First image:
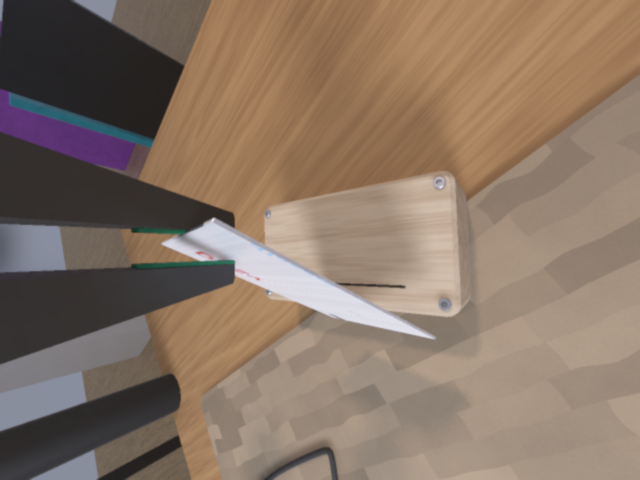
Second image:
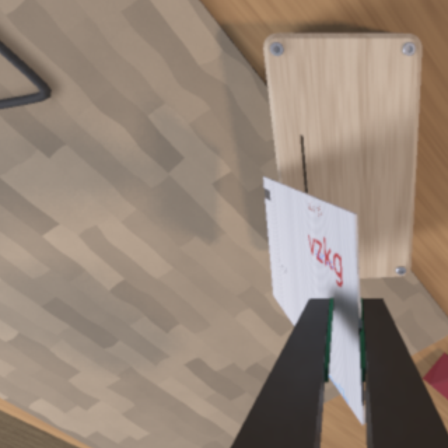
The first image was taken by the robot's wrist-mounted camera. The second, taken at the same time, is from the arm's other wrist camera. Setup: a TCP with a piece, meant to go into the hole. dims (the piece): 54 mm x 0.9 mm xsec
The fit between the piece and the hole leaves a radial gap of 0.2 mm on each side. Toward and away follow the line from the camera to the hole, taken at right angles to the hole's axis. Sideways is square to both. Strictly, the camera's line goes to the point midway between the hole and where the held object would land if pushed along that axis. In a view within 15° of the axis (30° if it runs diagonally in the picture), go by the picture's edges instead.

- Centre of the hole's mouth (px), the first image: (351, 284)
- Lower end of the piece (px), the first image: (375, 325)
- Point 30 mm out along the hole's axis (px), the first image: (316, 291)
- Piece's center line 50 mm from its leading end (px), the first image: (287, 284)
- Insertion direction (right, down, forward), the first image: [0.59, 0.02, 0.81]
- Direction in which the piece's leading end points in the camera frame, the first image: [0.71, 0.44, 0.55]
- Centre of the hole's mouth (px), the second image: (306, 194)
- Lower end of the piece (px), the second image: (269, 237)
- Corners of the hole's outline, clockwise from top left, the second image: (300, 137), (303, 137), (312, 245), (309, 245)
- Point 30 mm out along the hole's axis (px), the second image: (299, 228)
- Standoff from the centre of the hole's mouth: 8.5 mm
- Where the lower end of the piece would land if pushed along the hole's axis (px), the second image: (272, 228)
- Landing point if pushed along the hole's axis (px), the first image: (383, 321)
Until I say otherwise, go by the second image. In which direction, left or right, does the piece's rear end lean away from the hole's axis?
Right
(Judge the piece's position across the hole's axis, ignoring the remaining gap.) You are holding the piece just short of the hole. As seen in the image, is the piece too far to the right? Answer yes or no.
No
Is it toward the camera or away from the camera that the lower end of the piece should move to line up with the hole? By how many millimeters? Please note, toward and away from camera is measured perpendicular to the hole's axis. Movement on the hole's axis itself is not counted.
Toward, 20.7 mm
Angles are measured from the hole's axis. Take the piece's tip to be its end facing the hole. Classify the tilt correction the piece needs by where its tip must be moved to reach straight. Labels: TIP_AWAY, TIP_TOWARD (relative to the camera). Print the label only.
TIP_TOWARD
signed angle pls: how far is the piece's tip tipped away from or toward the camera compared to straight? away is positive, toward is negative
+22°
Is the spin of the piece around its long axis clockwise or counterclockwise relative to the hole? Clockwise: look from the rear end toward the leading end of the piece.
Clockwise
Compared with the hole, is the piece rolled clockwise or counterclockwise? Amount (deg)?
Clockwise, 3 deg
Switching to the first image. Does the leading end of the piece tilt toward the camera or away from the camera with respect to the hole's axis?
Toward
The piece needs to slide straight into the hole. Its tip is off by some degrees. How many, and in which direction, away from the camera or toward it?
4 degrees, toward the camera.
